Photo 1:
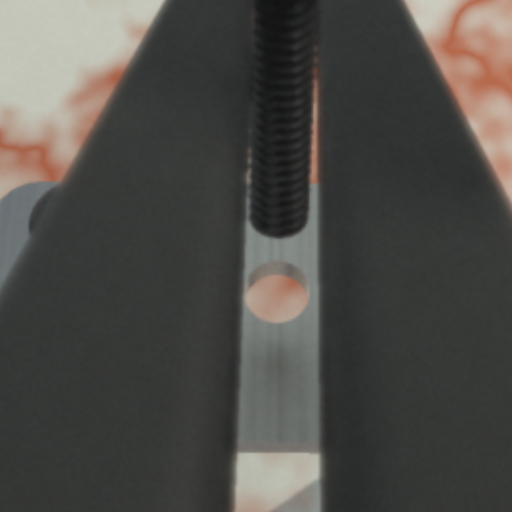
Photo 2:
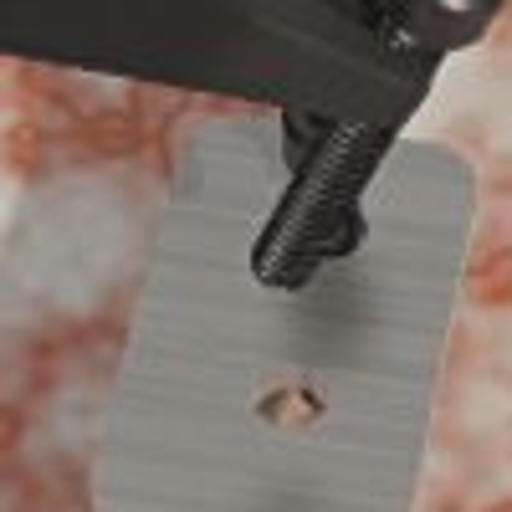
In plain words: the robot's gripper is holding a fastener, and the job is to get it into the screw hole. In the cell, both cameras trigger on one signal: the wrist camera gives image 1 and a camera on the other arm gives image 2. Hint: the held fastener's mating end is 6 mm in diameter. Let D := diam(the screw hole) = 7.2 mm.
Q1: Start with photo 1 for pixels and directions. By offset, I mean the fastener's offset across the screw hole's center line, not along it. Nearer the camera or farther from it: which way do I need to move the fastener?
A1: Farther from it.
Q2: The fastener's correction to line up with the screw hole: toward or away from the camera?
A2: Away
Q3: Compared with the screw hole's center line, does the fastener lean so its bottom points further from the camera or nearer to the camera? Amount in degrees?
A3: 19° nearer
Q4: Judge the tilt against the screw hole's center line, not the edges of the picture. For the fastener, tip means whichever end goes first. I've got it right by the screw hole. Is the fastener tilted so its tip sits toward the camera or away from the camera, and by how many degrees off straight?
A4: Tip toward the camera, 19°
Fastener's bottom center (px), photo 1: [278, 218]
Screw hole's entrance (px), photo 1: [276, 291]
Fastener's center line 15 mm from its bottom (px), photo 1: [281, 101]
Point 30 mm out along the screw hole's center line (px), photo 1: [278, 163]
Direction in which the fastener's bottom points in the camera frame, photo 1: [-0.02, 0.80, 0.60]
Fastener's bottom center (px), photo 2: [280, 265]
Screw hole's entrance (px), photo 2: [290, 395]
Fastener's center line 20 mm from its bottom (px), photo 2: [353, 140]
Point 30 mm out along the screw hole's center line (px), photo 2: [287, 194]
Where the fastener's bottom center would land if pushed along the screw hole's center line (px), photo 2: [282, 395]
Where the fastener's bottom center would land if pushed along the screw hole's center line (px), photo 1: [277, 298]
